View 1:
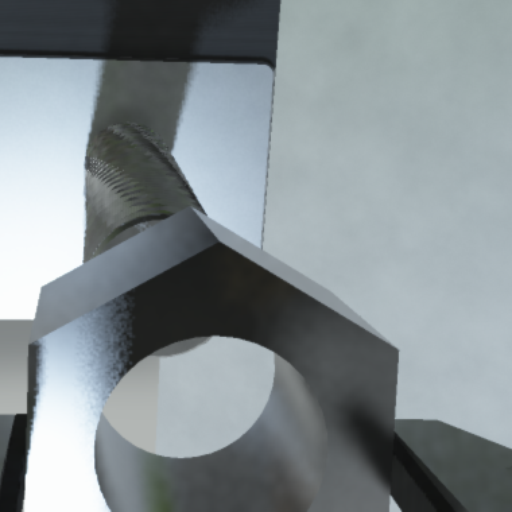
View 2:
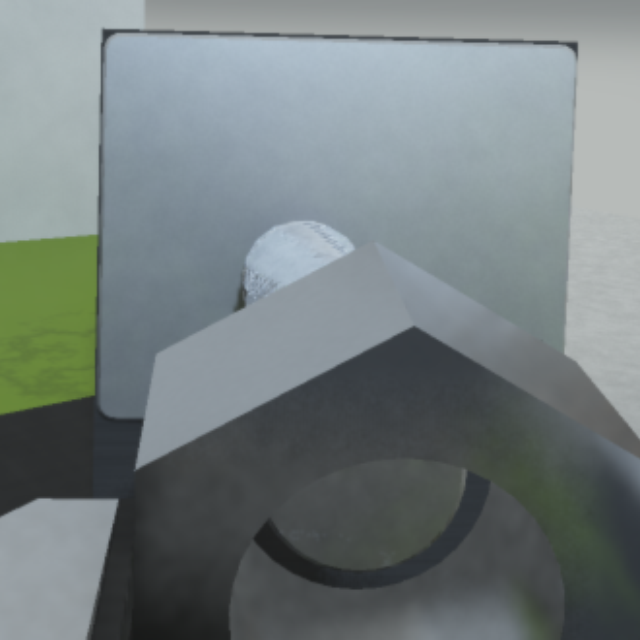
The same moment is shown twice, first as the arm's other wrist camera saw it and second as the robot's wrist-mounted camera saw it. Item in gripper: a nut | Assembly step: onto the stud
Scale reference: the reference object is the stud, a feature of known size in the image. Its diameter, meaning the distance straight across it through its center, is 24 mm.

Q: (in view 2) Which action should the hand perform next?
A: Swing the nut's back end 5.5 degrees toward the camera, pivoting on its leading end. Move the nut 6.1 mm away from the camera. Then guide it straight on.
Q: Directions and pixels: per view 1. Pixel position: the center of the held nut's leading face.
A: (183, 369)
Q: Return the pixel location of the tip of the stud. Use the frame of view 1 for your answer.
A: (161, 289)
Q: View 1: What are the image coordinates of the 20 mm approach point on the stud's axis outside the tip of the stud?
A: (179, 354)
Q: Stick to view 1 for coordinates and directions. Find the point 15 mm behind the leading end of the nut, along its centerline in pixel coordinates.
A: (202, 425)
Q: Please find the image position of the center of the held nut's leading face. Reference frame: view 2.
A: (361, 469)
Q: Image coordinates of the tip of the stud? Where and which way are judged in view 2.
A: (360, 471)
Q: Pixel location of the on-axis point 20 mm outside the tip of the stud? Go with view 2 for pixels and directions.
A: (390, 570)
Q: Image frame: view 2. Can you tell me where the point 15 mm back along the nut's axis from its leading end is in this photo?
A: (386, 569)
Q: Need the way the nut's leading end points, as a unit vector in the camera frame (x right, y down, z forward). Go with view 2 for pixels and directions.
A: [-0.02, -0.15, 0.99]
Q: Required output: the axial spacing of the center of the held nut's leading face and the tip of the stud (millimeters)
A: 13.0 mm
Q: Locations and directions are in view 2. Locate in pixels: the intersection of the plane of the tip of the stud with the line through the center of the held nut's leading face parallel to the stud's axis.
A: (345, 416)
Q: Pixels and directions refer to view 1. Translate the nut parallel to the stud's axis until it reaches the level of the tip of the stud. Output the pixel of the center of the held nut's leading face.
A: (171, 325)
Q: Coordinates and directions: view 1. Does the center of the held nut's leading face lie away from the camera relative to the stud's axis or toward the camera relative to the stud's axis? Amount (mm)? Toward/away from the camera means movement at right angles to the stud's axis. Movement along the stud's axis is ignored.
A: Away, 6.1 mm
